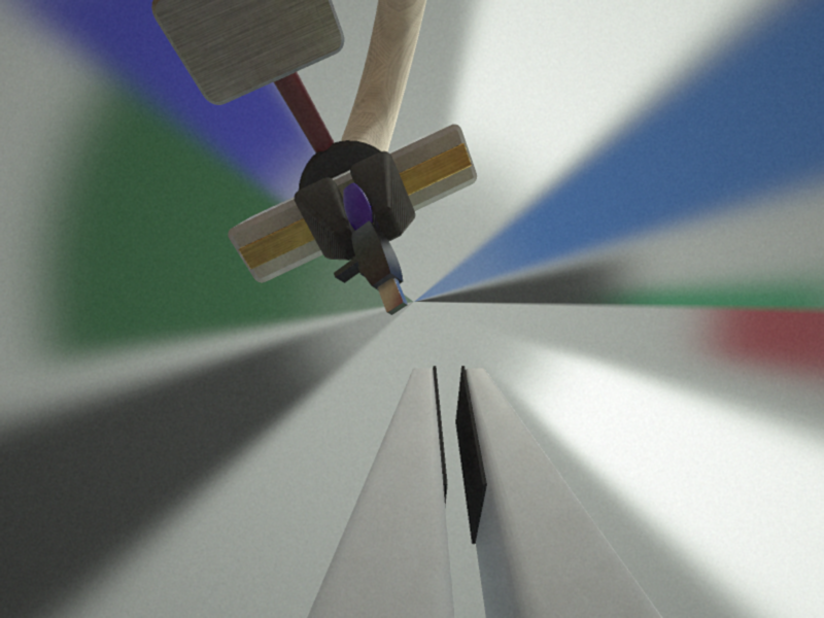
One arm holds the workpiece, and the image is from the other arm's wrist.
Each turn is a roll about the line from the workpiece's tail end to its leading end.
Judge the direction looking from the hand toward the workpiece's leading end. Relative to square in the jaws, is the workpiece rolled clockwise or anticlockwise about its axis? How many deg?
18° clockwise
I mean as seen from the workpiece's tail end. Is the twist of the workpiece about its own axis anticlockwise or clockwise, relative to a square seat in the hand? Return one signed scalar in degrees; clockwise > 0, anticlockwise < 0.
18
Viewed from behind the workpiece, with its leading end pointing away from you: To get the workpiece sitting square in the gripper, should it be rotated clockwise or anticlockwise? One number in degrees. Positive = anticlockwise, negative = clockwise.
18
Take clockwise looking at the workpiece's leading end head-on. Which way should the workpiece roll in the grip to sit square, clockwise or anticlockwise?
Clockwise
